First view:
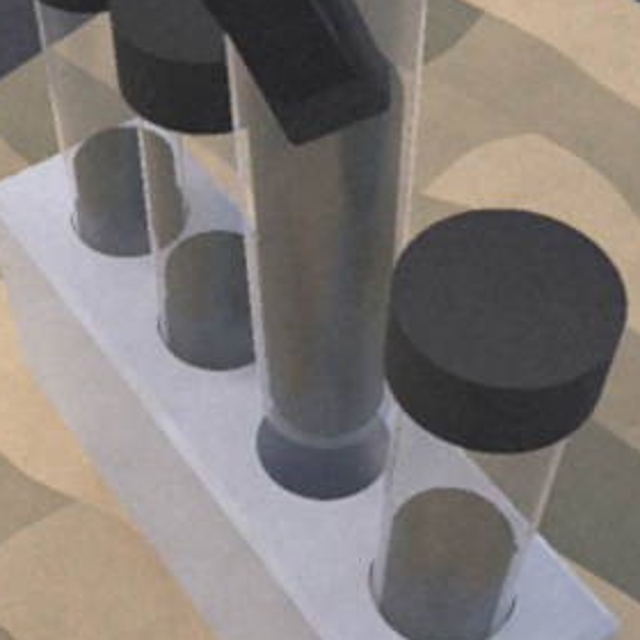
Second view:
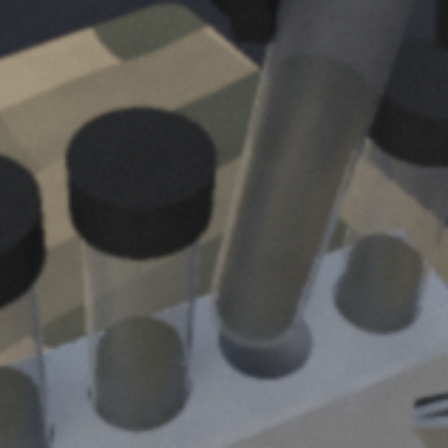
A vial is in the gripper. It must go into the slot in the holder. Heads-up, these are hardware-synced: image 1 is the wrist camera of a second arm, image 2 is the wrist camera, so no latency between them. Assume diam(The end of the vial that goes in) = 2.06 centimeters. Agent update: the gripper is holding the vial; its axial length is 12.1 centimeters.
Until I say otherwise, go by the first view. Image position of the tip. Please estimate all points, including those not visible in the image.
(326, 392)
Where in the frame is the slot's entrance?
(323, 442)
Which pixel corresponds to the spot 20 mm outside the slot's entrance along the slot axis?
(327, 367)
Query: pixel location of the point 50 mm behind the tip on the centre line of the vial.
(325, 189)
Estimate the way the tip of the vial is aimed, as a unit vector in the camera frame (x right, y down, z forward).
[0.09, 0.49, 0.87]
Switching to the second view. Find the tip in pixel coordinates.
(254, 311)
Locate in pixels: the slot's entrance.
(265, 339)
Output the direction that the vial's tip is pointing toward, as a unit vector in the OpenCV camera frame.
[-0.22, 0.69, 0.69]
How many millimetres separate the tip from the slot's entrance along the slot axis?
9.1 mm
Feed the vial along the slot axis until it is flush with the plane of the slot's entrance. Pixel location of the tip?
(251, 336)
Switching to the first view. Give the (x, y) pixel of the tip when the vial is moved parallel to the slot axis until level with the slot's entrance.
(324, 425)
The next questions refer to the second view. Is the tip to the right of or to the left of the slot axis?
Left
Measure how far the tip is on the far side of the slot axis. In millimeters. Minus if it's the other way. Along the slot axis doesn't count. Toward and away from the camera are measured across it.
0.4
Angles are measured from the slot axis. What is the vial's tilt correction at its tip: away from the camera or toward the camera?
The tip needs 2.4° toward the camera.
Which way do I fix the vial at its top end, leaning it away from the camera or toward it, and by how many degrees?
Away from the camera, 2.4°
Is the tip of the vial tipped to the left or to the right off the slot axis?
Left
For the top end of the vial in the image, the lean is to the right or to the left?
right
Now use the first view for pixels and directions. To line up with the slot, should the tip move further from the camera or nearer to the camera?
Nearer
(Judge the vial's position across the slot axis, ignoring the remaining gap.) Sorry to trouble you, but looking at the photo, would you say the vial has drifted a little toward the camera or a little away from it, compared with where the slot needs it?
away
